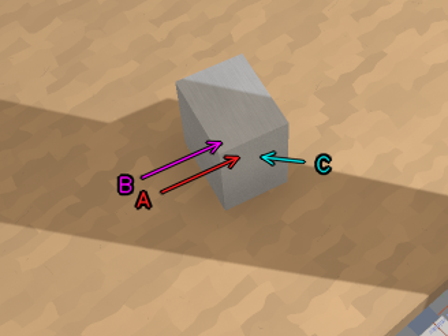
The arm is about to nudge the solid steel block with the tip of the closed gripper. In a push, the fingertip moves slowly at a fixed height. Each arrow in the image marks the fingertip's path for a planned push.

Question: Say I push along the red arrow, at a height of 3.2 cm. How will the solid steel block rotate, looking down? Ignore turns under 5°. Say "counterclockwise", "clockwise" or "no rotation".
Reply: counterclockwise
